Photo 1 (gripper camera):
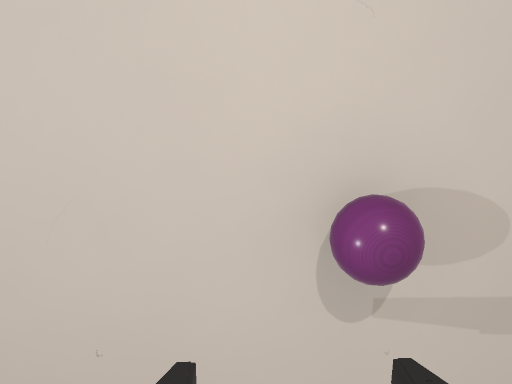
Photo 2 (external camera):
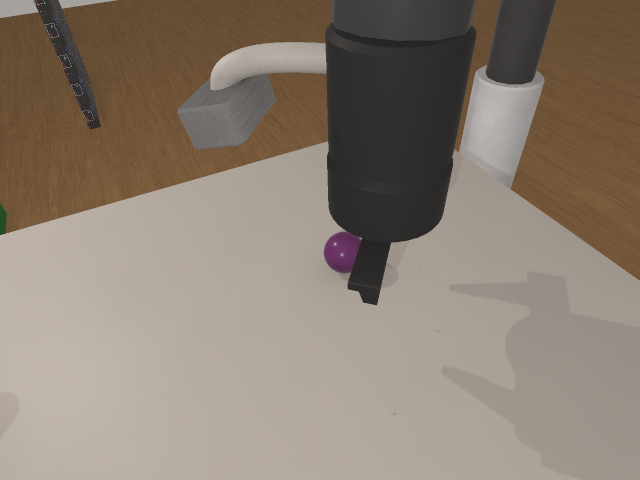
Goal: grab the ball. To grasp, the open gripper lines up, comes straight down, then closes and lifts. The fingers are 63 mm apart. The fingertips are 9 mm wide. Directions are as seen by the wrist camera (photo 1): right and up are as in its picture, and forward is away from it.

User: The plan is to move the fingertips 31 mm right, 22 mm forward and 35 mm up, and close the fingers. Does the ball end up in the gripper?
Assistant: Yes

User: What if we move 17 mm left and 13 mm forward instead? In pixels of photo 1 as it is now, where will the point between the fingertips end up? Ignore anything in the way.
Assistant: [242, 354]

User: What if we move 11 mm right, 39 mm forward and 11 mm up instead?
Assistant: [310, 303]

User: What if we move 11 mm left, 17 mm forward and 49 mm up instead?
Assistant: [260, 217]

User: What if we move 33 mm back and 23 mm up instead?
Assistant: [309, 341]
